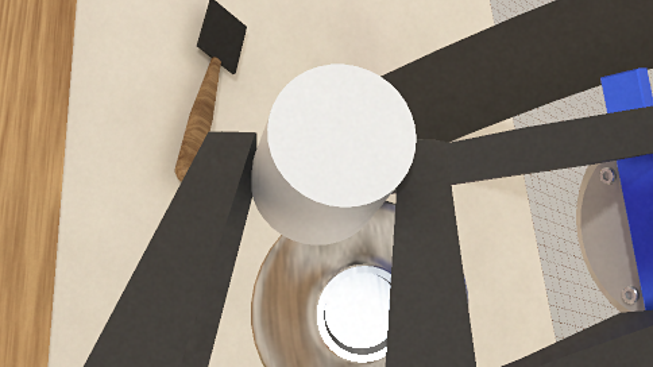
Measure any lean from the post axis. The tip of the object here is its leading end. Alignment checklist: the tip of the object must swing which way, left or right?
right
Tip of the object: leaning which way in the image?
Left
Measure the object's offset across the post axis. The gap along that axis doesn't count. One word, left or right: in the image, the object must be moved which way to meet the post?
right
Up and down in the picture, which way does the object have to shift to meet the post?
Down
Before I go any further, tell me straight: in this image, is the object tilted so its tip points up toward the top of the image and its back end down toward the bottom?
No
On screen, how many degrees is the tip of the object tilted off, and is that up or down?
12°, down
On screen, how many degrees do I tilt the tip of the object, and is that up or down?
12°, up
